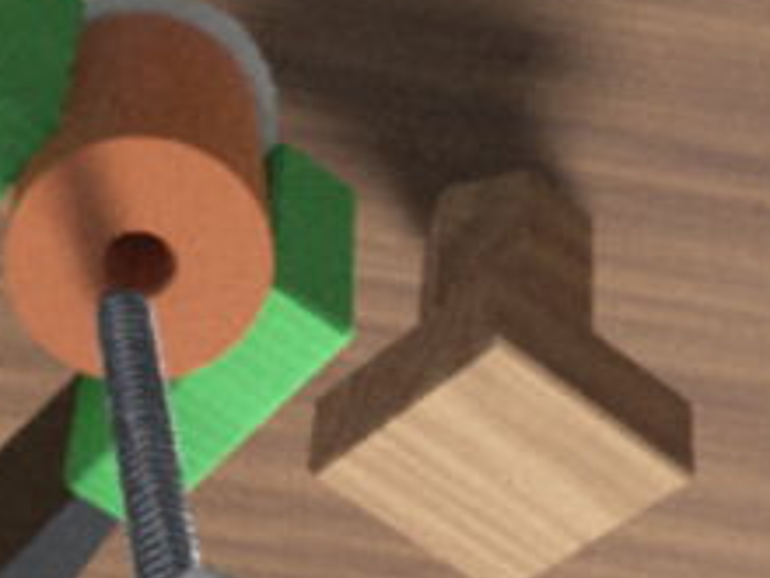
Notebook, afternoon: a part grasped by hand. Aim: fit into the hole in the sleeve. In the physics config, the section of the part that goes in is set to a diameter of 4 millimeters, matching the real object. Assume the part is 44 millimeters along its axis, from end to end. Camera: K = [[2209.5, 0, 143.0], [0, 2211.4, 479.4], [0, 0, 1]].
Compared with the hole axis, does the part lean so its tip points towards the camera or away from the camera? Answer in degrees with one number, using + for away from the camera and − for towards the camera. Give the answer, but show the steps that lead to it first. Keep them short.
Tip at (122, 311)
20 mm back along its center line: (152, 490)
If it were straight, that would be at (118, 462)
The difference has a component of 28.2 px away from the camera
At about 14.58 px/mm, that's 28.2 / 14.58 = 1.9 mm
Its tail end leans asin(1.9 / 20) = 5° that way, so its tip points towards the camera
Final answer: -5
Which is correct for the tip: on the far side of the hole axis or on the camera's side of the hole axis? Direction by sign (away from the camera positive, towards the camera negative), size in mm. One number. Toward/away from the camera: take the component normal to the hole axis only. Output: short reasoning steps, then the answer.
Tip at (122, 311), hole at (138, 263)
Gap along the axis ≈ 0.4 mm
Pushed straight in, it lands at (122, 309)
Its miss has a component of 45.6 px away from the camera
Scale that way ≈ 13.64 px/mm
Offset = 45.6 / 13.64 = 3.3 mm
Final answer: 3.3
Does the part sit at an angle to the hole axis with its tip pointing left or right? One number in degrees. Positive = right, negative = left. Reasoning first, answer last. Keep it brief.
Tip at (122, 311)
20 mm back along its center line: (152, 490)
If it were straight, that would be at (118, 462)
The difference has a component of 34.8 px right
At about 16.92 px/mm, that's 34.8 / 16.92 = 2.1 mm
Its tail end leans asin(2.1 / 20) = 6° that way, so its tip points left
Final answer: -6
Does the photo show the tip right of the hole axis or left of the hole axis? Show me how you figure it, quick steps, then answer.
Tip at (122, 311), hole at (138, 263)
Gap along the axis ≈ 0.4 mm
Pushed straight in, it lands at (122, 309)
Its miss has a component of 14.8 px left
Scale that way ≈ 15.06 px/mm
Offset = 14.8 / 15.06 = 1.0 mm
Final answer: left
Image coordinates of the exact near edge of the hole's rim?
(139, 231)
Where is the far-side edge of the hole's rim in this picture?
(137, 295)
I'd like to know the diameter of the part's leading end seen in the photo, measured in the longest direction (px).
58
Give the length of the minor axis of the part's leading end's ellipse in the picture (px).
49
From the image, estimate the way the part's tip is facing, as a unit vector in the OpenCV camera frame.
[-0.10, -0.59, 0.80]
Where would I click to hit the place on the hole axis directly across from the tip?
(138, 266)
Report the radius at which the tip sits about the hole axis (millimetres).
3.5
